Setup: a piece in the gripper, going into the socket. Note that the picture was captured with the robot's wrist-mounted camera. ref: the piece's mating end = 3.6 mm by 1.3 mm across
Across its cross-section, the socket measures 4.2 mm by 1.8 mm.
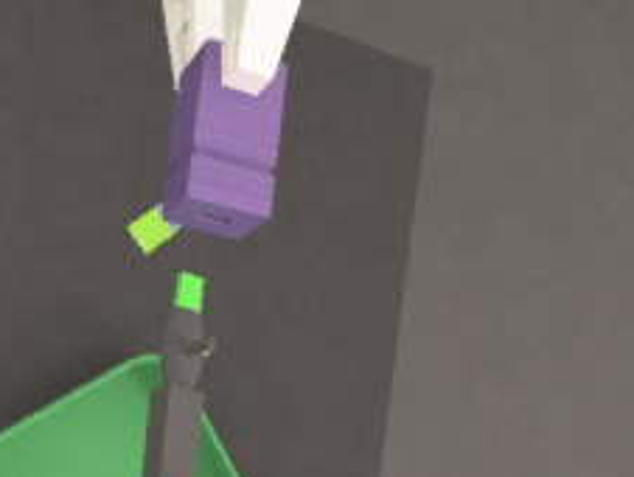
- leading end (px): [191, 276]
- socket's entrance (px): [214, 219]
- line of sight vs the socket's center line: 68°
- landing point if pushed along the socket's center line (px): [195, 239]

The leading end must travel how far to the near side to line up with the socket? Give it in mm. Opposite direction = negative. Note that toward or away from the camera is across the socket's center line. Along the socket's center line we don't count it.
9

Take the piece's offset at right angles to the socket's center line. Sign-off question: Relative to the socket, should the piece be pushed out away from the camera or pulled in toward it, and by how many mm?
In toward the camera, 9 mm

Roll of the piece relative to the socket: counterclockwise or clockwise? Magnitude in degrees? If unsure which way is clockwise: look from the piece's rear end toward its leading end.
Hard to tell from this view: probably between 20° clockwise and 34° counterclockwise. A closer look or another angle would help.

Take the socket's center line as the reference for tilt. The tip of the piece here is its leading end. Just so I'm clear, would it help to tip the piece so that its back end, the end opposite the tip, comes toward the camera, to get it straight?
No

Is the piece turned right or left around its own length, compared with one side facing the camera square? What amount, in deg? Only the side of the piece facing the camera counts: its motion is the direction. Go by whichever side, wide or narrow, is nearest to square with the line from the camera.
Hard to tell from this view: somewhere between 4° left and 50° right. A closer look or another angle would help.
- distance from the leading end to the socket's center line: 9 mm
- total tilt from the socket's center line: 4°
